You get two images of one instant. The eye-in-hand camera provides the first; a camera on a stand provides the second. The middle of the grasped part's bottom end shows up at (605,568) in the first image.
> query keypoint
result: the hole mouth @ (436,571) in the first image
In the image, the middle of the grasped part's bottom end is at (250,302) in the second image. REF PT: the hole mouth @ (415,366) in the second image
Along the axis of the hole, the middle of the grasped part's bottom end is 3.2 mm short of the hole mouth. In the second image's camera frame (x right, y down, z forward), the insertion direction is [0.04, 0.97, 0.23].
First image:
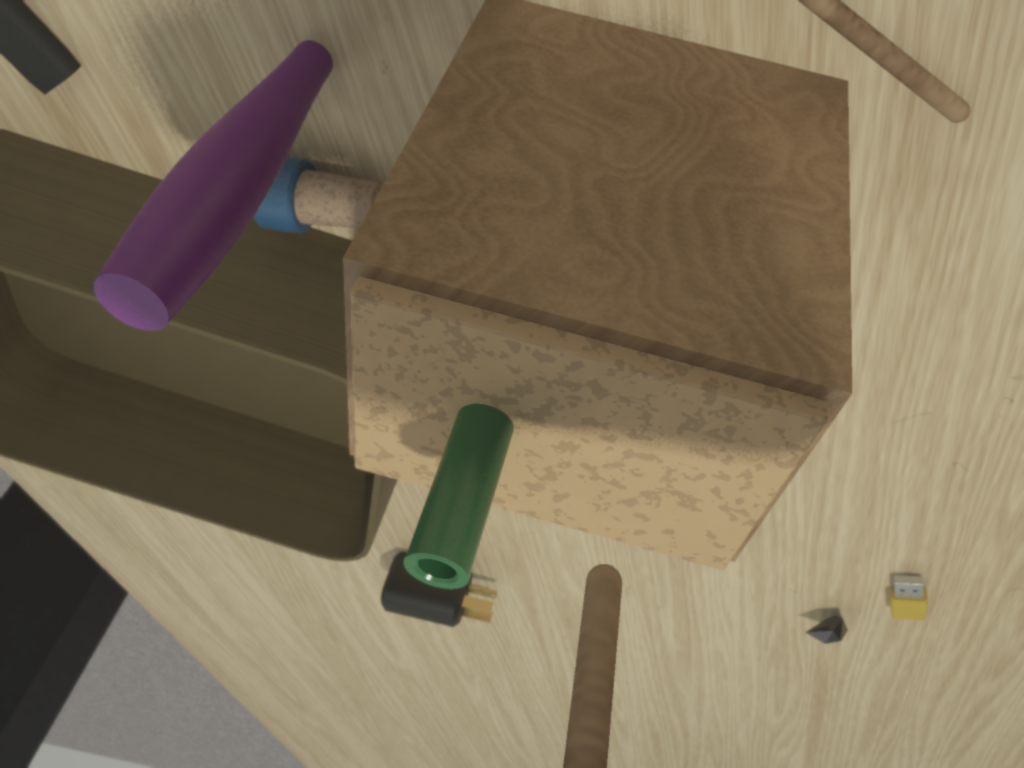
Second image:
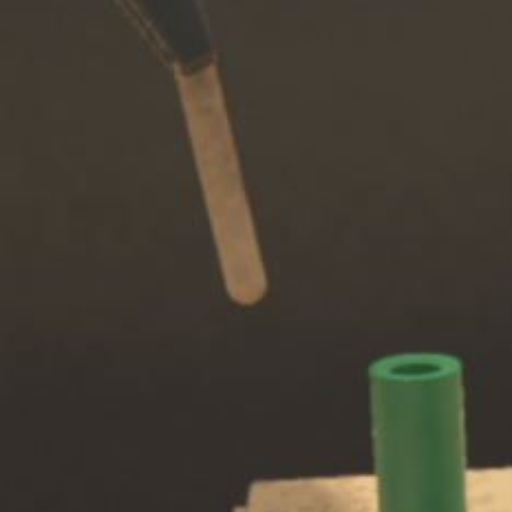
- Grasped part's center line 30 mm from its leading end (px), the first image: (587,741)
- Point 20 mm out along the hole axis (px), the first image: (402,671)
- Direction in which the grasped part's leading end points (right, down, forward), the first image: [0.16, -0.64, 0.75]
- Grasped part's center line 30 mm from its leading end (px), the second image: (204,109)
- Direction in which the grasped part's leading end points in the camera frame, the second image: [0.21, 0.96, 0.19]
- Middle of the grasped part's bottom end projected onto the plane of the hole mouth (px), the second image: (252,323)
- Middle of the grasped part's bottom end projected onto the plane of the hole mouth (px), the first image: (608,551)
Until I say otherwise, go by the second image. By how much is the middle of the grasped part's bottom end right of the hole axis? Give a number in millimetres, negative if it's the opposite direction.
-23.3
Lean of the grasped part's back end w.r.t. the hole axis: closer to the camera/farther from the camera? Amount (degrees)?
Farther, 3°
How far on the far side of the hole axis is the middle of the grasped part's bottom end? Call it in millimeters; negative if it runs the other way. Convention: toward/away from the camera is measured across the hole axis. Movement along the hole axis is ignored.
29.4
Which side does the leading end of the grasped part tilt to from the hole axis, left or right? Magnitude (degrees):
Right, 10°
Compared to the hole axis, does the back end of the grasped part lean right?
No
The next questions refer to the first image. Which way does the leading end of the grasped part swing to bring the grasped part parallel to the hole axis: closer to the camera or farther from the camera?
Closer
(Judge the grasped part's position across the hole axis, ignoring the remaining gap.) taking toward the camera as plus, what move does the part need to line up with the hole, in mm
-24.4 mm
